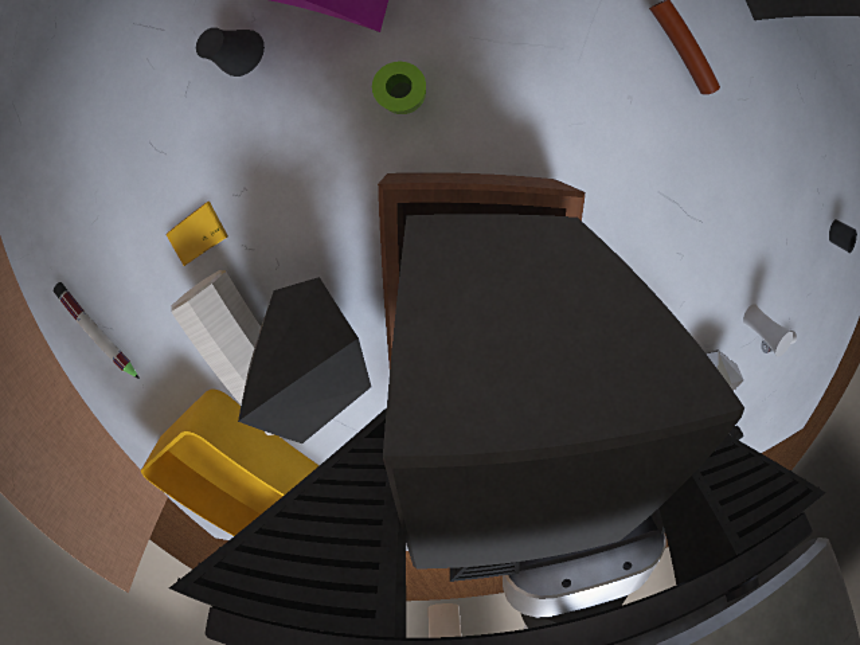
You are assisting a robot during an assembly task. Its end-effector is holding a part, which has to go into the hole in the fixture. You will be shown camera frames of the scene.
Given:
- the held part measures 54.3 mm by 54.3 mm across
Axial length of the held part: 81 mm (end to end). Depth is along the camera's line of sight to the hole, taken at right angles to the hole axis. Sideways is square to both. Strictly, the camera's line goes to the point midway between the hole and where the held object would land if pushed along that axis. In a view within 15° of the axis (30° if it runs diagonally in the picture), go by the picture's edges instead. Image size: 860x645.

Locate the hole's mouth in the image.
x=480, y=282
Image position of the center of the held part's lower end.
x=490, y=288
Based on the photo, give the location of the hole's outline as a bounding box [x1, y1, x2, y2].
[396, 202, 566, 348]
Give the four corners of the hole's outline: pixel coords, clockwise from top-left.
x=396, y=202, x=566, y=208, x=542, y=347, x=402, y=348
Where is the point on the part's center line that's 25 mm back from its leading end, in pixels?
x=504, y=333
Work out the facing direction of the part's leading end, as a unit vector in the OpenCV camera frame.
[-0.02, -0.59, 0.80]
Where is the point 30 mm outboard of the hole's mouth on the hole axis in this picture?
x=495, y=328
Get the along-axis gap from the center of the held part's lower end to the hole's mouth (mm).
2.6
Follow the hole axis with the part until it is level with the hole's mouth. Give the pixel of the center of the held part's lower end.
x=488, y=285
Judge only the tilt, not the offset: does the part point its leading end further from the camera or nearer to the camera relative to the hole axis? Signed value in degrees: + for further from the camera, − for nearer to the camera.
-5
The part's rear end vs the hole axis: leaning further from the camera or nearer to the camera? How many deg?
5° further
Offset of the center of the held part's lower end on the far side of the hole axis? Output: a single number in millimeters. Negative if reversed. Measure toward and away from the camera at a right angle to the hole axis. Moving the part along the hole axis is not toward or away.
2.2
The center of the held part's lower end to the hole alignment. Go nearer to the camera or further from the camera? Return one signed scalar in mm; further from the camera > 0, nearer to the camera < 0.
-2.2
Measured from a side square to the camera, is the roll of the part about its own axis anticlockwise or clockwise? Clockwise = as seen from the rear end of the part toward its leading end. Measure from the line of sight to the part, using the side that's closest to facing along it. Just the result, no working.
clockwise
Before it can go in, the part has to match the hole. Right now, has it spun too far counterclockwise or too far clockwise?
counterclockwise
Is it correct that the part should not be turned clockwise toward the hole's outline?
No
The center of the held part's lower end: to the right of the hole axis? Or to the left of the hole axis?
right
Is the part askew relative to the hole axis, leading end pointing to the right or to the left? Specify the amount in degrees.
2° right
